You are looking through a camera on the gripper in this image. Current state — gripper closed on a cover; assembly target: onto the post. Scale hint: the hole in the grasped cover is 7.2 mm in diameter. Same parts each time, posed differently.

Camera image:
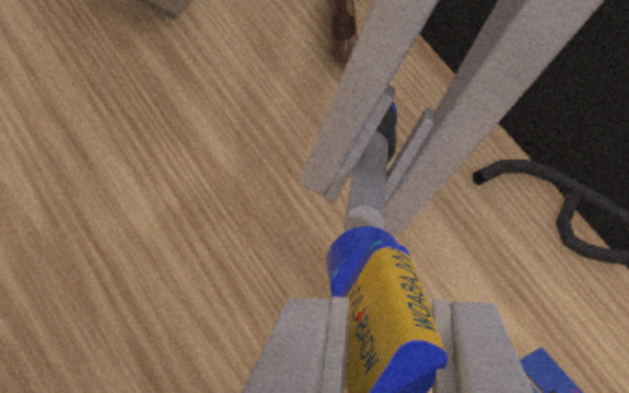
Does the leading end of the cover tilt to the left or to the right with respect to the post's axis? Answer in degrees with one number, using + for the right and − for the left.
-10
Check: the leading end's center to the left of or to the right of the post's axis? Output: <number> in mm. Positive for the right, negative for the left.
1
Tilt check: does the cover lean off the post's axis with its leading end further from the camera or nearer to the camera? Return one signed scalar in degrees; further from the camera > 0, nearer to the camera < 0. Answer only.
-4
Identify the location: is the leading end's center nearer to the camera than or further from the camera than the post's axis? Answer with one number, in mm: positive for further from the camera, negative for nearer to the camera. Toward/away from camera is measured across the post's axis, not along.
1
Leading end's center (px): (364, 260)
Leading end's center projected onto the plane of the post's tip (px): (366, 233)

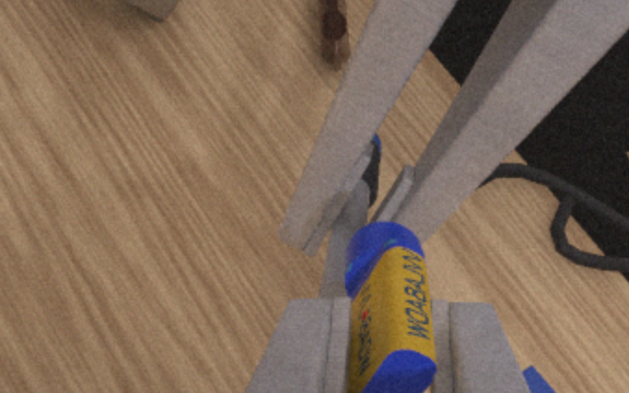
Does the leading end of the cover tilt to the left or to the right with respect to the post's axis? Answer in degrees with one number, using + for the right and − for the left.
-2
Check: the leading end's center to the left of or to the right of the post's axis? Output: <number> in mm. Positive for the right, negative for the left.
7
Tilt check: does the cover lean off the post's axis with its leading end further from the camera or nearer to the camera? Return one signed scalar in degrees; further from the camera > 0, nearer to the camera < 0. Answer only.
-5
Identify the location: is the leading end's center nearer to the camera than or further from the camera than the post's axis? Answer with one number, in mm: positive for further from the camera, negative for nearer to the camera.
-10
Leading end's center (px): (384, 254)
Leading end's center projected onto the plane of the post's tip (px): (384, 248)

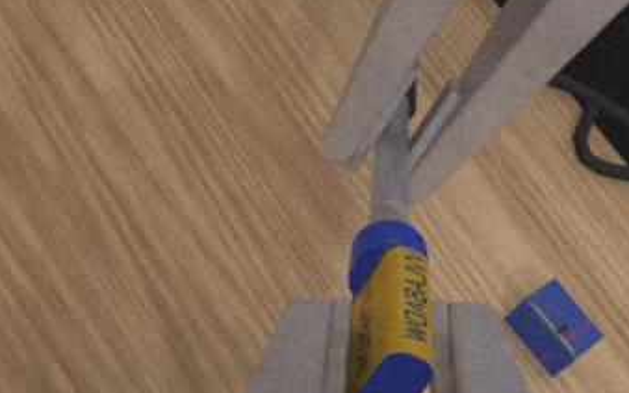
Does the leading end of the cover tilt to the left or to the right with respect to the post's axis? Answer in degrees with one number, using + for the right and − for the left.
0
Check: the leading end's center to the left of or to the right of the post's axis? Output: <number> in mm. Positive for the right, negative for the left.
0
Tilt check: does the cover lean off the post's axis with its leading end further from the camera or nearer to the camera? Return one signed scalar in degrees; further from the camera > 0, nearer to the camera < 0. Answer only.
0
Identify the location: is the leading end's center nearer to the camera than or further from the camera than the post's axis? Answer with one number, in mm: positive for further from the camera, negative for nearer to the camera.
0
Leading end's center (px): (389, 252)
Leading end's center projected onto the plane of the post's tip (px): (389, 218)

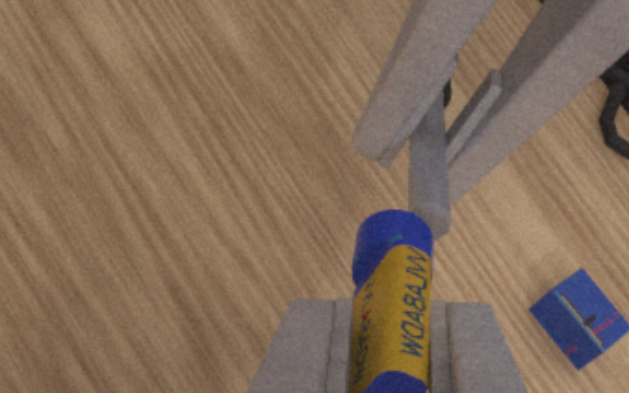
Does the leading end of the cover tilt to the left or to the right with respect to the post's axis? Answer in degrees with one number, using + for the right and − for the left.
2
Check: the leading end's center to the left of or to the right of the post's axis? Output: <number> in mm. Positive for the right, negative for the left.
-5
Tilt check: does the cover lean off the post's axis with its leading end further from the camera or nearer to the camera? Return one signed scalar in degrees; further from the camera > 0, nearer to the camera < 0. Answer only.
-5
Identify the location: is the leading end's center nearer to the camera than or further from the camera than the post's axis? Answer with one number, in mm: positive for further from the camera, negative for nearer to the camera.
1
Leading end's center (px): (394, 240)
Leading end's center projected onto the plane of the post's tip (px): (395, 225)

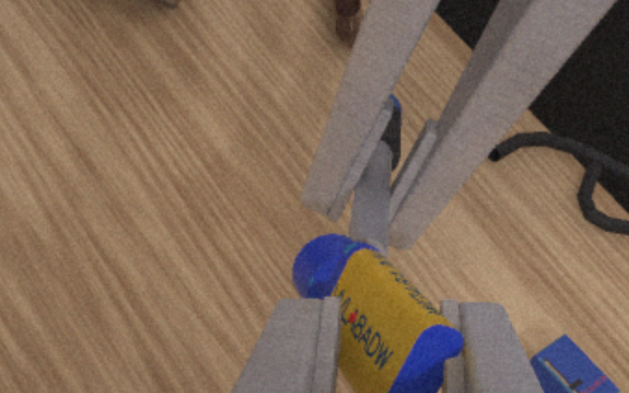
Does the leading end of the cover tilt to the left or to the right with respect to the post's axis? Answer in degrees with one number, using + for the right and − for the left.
-23
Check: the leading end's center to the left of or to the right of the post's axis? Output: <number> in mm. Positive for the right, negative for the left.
-6
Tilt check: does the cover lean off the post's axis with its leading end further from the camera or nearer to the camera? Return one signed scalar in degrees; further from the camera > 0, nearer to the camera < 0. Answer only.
5
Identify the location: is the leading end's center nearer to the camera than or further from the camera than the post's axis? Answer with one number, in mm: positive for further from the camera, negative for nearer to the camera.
1
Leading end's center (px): (328, 269)
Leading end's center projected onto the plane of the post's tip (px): (330, 258)

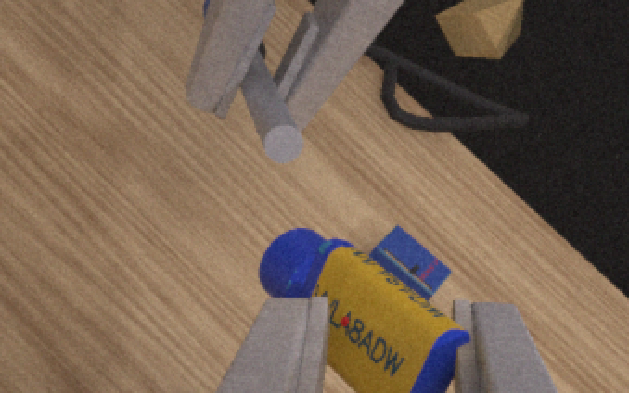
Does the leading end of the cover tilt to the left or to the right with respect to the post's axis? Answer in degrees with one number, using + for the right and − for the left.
-19
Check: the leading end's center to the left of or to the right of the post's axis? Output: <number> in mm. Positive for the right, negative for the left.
-6
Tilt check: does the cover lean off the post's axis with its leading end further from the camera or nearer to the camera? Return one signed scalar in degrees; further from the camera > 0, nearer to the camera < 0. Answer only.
-6
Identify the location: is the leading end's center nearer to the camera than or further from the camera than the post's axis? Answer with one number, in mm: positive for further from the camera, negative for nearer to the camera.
6
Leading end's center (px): (292, 263)
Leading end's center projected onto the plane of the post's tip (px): (265, 188)

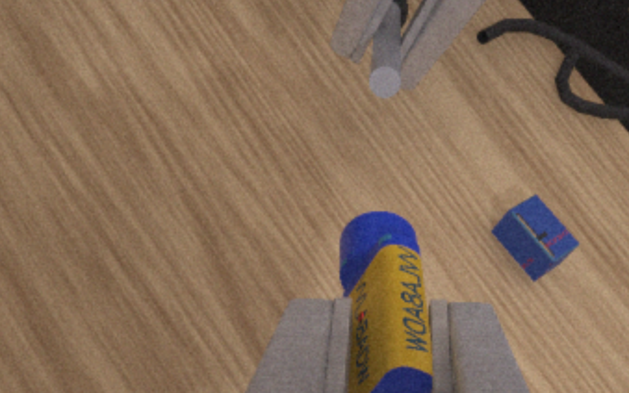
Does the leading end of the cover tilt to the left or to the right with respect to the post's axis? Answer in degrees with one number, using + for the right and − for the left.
-4
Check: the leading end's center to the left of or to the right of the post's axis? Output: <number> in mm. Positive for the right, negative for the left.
0
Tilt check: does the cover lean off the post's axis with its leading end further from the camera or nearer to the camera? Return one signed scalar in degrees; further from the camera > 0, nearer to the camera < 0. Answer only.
-5
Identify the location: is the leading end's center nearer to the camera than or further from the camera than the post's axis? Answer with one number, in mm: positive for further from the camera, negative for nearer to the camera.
1
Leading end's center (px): (378, 242)
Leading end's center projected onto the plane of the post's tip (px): (385, 89)

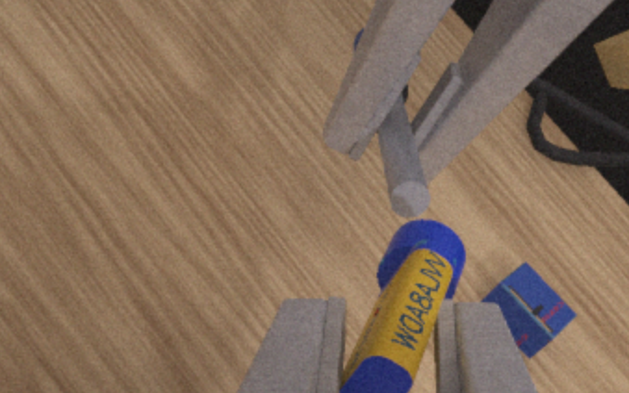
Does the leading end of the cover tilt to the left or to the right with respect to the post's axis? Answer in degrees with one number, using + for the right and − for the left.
20
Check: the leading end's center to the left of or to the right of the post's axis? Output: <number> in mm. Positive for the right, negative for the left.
1
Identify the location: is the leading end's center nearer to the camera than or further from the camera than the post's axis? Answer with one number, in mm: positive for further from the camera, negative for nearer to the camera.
1
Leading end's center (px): (428, 252)
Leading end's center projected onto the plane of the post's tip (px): (416, 203)
